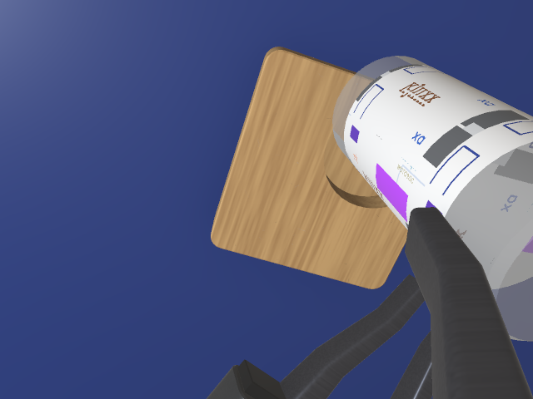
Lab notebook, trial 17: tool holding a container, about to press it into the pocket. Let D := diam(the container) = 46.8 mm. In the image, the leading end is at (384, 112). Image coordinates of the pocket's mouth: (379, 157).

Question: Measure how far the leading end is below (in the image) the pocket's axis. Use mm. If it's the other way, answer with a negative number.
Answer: -28.1
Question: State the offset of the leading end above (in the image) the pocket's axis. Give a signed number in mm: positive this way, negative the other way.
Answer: 28.1
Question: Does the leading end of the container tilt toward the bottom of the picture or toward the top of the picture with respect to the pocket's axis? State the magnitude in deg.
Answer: up, 8°
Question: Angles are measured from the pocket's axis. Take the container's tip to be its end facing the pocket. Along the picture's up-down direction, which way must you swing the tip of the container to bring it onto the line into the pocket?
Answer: Downward
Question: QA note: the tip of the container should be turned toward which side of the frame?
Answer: Right
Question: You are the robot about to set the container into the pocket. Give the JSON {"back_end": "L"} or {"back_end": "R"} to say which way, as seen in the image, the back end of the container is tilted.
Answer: {"back_end": "R"}
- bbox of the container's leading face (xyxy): [335, 60, 432, 158]
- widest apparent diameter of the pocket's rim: 116 px
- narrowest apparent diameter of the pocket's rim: 102 px
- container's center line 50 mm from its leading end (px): (453, 166)
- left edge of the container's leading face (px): (335, 116)
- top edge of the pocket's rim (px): (385, 101)
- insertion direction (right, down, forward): [-0.01, -0.40, 0.92]
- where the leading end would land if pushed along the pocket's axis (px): (370, 100)
